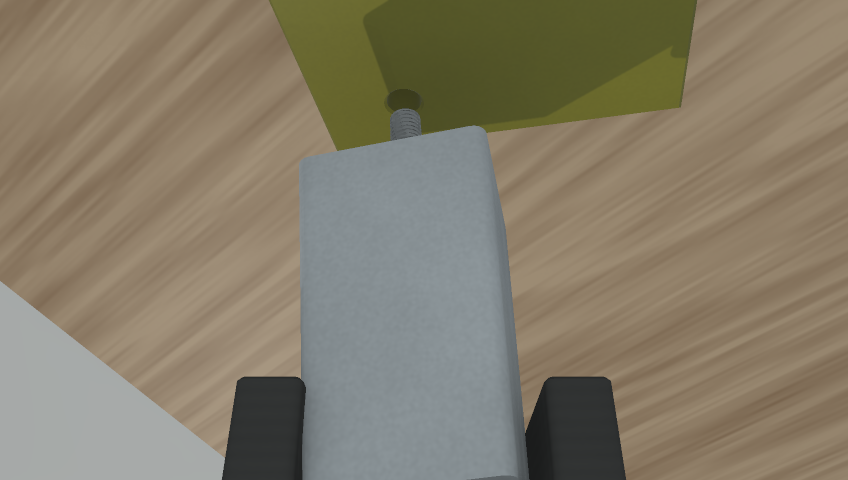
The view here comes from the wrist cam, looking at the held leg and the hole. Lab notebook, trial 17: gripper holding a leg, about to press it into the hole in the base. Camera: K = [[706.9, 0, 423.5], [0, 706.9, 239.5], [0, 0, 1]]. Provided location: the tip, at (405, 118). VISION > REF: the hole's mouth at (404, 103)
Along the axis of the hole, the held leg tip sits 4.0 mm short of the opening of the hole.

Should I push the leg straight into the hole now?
Not yet. Tilt the leg's back end 3° to the left, pivoting on its tip. Then slide it straight in.
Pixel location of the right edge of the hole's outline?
(421, 103)
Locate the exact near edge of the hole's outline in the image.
(404, 90)
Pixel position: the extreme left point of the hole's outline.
(386, 102)
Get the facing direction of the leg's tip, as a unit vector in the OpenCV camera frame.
[-0.06, -0.82, 0.58]
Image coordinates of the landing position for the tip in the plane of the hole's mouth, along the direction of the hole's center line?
(405, 103)
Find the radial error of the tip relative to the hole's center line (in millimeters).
0.3
